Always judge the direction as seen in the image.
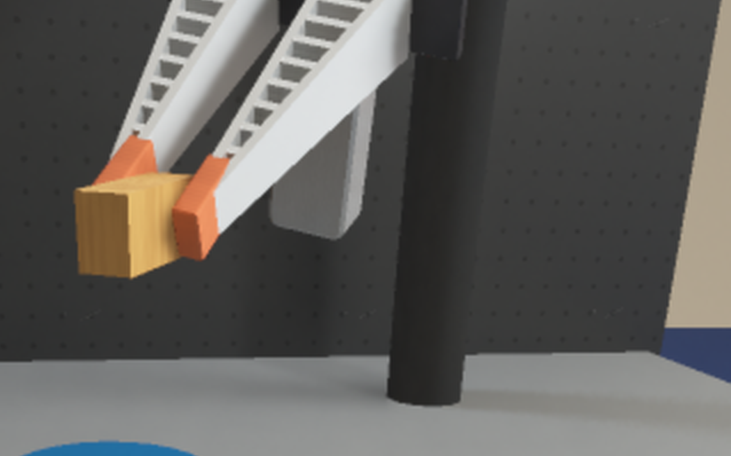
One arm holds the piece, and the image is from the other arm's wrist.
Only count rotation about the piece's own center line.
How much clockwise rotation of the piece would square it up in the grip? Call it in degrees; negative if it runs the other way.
9
